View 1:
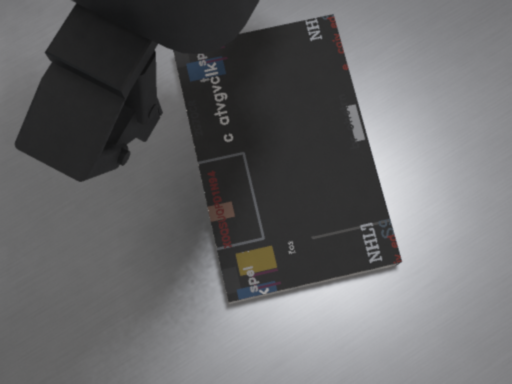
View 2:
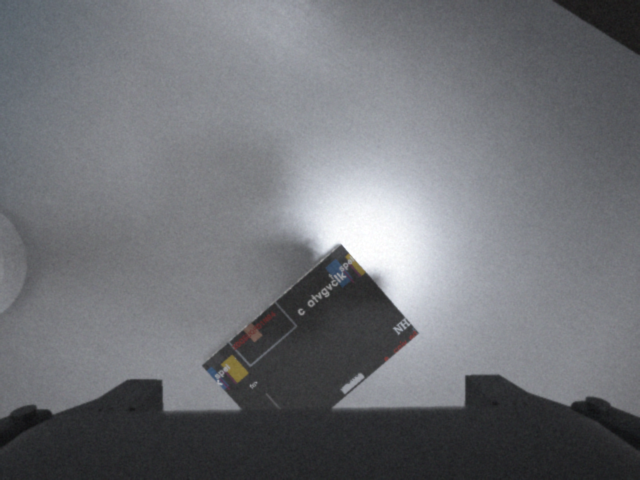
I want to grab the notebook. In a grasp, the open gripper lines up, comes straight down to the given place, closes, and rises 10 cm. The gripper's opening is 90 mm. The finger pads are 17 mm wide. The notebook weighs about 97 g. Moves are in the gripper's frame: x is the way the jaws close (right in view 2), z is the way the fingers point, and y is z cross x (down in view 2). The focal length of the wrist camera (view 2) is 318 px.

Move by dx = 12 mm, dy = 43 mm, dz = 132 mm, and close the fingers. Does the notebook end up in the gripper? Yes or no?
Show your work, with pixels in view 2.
Open fingertips: (269, 358) and (394, 357)
Their height above the table: 6 mm
Way in: a finger hits the notebook at (396, 352).
Answer: No

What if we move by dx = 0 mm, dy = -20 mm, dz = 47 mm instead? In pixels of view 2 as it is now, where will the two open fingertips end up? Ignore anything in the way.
(213, 300) and (415, 298)

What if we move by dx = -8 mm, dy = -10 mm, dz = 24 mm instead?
(171, 343) and (412, 340)

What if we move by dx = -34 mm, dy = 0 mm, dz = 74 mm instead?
(165, 327) and (336, 325)

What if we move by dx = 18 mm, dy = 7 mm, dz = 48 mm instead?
(255, 359) and (454, 357)
